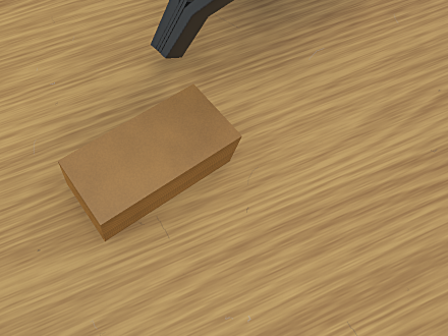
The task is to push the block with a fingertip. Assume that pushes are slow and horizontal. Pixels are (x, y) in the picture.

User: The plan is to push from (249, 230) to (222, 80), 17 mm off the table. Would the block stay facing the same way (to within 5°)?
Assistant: No
